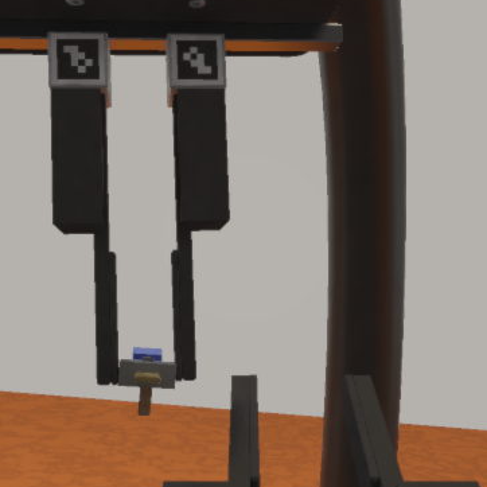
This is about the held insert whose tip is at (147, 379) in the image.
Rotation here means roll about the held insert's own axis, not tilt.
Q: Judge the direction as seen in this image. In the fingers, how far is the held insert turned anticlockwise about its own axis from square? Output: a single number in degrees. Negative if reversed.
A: -6
